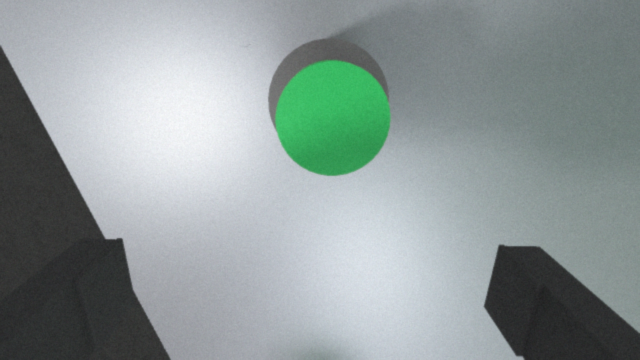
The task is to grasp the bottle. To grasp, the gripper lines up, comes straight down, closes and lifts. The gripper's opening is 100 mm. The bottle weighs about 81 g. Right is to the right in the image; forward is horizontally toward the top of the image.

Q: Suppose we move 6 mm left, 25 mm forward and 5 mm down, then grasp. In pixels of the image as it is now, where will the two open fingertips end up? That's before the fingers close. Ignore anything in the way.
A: (99, 178) and (476, 186)

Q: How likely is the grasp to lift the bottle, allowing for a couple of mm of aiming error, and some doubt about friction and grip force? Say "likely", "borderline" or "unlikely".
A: borderline

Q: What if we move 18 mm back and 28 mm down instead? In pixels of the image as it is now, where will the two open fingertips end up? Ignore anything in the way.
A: (178, 265) and (445, 269)

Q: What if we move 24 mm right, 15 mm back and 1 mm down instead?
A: (222, 312) and (559, 316)
